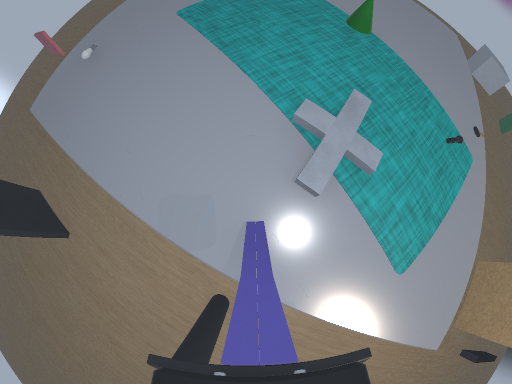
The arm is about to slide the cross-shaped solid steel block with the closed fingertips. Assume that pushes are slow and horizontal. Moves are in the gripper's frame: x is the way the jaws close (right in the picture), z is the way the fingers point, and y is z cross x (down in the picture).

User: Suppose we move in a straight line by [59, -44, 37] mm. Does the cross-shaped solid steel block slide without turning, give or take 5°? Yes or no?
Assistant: Yes
